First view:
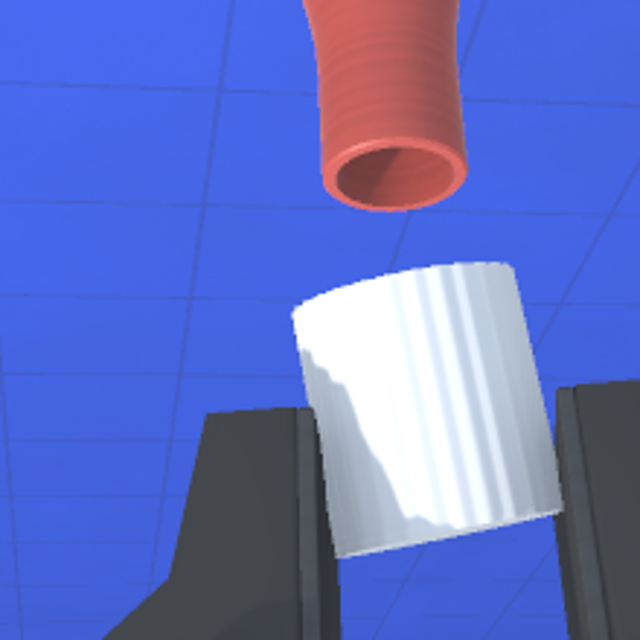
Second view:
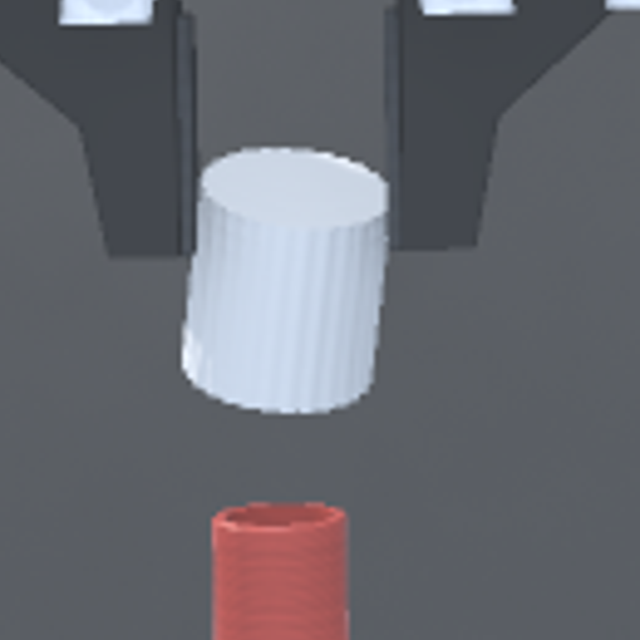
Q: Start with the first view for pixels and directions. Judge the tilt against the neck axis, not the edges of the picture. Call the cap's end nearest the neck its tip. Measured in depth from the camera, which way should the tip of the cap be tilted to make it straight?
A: Away from the camera

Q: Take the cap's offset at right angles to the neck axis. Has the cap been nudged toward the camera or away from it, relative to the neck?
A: Toward it

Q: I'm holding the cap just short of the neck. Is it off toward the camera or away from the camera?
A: It's off toward the camera.

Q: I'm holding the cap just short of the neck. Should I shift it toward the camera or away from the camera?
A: I should shift it away from the camera.

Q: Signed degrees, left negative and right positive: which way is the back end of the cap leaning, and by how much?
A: +7°

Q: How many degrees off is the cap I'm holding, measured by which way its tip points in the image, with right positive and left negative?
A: -7°

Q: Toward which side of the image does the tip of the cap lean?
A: Left
